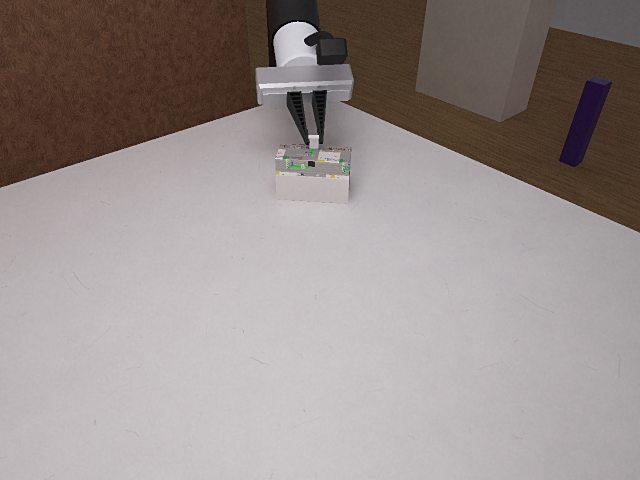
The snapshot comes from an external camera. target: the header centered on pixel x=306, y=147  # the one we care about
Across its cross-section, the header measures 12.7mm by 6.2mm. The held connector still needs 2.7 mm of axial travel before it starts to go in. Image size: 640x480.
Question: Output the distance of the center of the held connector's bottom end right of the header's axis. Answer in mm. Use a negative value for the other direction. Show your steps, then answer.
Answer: Bottom at [314, 147], header at [306, 147]
Gap along the axis ≈ 2.7 mm
Pushed straight in, it lands at [314, 149]
Its miss has a component of 8.2 px right
Scale that way ≈ 0.75 px/mm
Offset = 8.2 / 0.75 = 10.9 mm
Final answer: 10.9
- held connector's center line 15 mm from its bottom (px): [313, 138]
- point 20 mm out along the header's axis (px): [305, 133]
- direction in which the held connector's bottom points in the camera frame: [0.01, 0.64, 0.77]
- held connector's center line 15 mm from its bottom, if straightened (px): [314, 136]
